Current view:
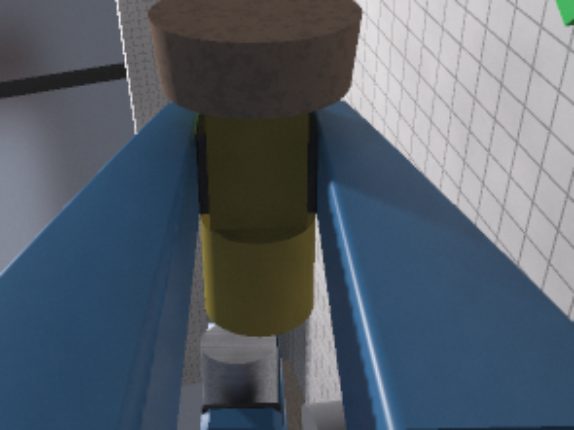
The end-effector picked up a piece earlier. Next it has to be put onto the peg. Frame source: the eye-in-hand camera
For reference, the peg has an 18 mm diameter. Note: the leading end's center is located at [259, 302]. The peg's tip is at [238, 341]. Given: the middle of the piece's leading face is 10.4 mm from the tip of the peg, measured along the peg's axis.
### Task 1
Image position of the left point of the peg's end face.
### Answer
[200, 342]
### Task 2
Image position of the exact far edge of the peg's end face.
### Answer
[238, 320]
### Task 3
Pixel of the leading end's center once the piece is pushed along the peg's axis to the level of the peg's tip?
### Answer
[260, 341]
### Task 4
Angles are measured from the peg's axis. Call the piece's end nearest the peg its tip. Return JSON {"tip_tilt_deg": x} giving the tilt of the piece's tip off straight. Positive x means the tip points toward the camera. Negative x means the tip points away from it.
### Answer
{"tip_tilt_deg": -7}
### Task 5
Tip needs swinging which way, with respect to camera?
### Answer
Toward the camera.
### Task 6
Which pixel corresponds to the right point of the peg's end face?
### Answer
[276, 339]
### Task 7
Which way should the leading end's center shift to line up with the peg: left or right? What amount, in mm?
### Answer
left, 5.1 mm
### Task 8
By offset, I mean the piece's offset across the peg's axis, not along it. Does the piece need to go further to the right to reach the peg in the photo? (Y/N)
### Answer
N
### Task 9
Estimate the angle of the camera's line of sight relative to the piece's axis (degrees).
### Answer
53°
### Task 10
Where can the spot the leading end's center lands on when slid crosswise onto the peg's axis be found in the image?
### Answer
[237, 302]
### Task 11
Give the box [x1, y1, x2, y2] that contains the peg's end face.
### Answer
[200, 320, 276, 363]
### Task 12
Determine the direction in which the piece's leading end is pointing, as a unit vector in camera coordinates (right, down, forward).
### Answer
[0.01, 0.90, 0.43]
